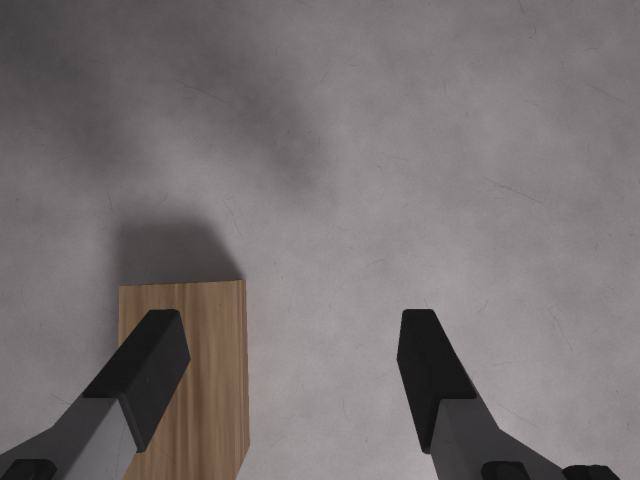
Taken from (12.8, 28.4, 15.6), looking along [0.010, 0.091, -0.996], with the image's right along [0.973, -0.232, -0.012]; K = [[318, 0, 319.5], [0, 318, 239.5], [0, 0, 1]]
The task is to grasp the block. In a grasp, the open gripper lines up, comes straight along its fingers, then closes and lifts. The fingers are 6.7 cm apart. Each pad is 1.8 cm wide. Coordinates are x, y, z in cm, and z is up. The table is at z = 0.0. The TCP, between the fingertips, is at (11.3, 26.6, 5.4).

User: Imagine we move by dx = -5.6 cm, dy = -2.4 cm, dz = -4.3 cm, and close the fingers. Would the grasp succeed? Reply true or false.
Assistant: true

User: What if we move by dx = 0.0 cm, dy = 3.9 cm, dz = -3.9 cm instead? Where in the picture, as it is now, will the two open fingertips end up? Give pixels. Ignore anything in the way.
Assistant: (206, 231) and (356, 231)

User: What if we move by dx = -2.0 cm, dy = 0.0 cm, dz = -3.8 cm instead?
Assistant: (178, 328) and (332, 328)

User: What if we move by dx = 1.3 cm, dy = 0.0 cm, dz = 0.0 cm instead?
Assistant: (226, 326) and (439, 326)

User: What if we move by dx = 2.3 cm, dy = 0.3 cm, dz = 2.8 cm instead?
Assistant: (230, 323) and (524, 323)
